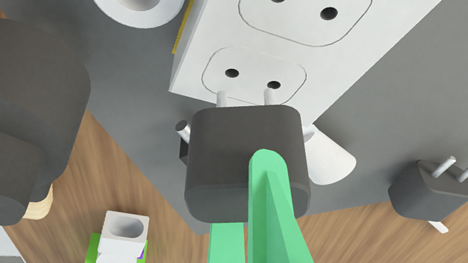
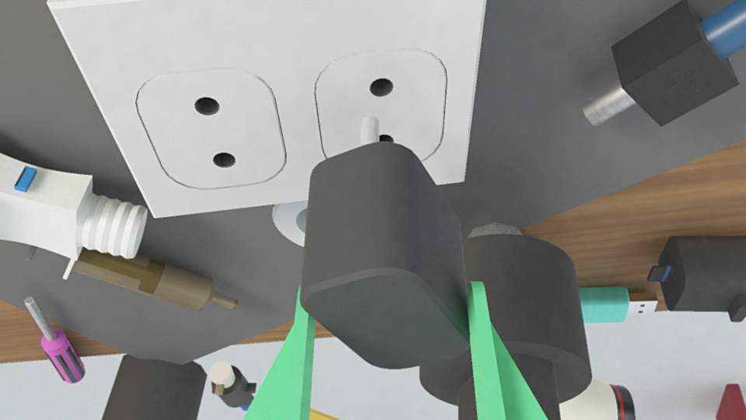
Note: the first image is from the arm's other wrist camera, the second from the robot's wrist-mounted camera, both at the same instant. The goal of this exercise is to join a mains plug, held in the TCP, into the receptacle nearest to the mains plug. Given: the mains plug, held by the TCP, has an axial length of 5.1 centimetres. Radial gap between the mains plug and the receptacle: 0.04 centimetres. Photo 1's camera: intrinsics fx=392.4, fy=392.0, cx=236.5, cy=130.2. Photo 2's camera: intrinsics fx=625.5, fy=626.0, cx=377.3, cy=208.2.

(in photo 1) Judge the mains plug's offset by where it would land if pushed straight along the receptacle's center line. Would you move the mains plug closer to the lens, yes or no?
No
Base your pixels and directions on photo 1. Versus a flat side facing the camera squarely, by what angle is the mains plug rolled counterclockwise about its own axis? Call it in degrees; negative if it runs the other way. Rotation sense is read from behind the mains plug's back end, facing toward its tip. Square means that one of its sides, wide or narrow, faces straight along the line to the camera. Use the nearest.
2
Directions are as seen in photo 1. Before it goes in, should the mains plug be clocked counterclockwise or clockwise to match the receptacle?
clockwise
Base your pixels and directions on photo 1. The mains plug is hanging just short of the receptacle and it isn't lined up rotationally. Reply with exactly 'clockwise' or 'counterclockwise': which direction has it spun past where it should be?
counterclockwise
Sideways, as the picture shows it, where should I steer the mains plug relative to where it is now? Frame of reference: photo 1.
Further right
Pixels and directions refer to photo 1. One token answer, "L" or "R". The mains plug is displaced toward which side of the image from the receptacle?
L
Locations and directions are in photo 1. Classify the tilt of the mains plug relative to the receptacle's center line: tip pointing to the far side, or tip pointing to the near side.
Far side
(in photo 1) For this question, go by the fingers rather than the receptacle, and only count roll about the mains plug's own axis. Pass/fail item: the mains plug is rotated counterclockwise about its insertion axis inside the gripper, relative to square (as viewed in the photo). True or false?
True
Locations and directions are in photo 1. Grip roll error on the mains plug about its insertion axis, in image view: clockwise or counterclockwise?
counterclockwise
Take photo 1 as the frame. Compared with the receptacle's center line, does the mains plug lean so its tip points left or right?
Left
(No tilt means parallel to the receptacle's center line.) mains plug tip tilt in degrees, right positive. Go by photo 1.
-3
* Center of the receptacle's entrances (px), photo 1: (253, 79)
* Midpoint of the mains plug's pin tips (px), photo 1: (245, 92)
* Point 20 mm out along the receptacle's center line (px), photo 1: (252, 119)
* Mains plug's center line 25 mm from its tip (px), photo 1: (246, 141)
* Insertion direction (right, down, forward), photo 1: [0.04, -0.85, 0.52]
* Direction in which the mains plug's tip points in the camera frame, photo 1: [0.00, -0.78, 0.62]
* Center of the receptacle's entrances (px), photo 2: (382, 116)
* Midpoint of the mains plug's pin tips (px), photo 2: (387, 145)
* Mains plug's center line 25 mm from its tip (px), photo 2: (388, 224)
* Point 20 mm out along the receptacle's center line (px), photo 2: (393, 173)
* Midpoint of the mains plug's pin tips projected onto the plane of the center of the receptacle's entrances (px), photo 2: (383, 124)
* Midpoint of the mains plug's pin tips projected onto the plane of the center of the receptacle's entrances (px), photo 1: (246, 77)
